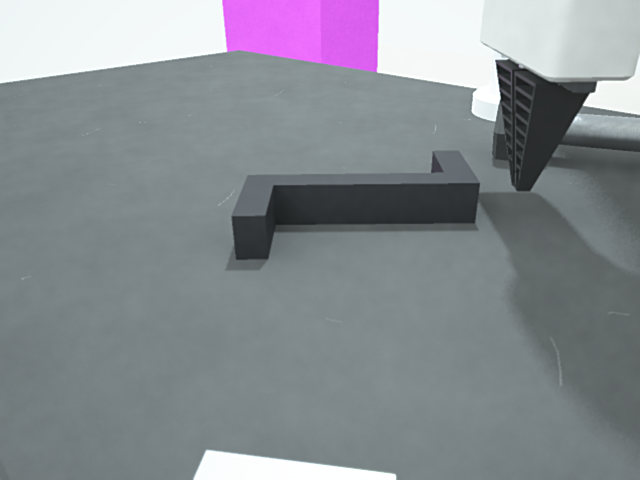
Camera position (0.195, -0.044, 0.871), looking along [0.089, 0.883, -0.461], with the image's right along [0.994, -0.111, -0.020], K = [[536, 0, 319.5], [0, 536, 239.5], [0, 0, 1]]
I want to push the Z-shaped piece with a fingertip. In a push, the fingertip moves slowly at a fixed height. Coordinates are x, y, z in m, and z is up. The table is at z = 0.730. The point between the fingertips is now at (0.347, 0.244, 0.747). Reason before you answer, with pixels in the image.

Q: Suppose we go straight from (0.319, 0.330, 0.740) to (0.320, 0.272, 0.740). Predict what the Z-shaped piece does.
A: Center of mass: (360, 198)
Path: (433, 155) to (461, 182)
Looking along the push, its line passes 0.071 m left of the center of mass.
Pushing on the left turns it clockwise.
Answer: It slides, and turns clockwise by about 15° (seen from above).
